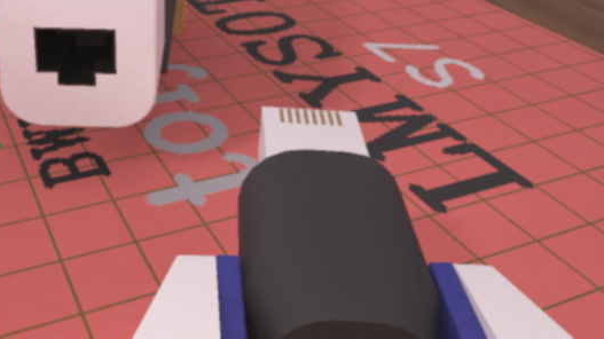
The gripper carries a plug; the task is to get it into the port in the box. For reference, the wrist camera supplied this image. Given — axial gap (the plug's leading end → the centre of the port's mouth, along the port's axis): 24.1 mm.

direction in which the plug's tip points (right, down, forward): [0.03, -0.37, 0.93]
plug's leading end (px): (305, 131)
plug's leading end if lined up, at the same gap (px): (43, 127)
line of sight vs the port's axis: 26 degrees
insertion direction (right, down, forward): [0.01, -0.37, 0.93]
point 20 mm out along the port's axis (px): (50, 112)
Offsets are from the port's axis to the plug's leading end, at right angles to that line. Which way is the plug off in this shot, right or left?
It's off to the right.
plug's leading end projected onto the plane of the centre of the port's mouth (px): (288, 53)
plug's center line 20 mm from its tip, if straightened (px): (328, 230)
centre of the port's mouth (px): (75, 50)
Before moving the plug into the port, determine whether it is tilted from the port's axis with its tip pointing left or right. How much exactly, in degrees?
1 degree right
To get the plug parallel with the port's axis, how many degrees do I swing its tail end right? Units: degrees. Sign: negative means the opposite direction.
1
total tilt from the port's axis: 1 degree
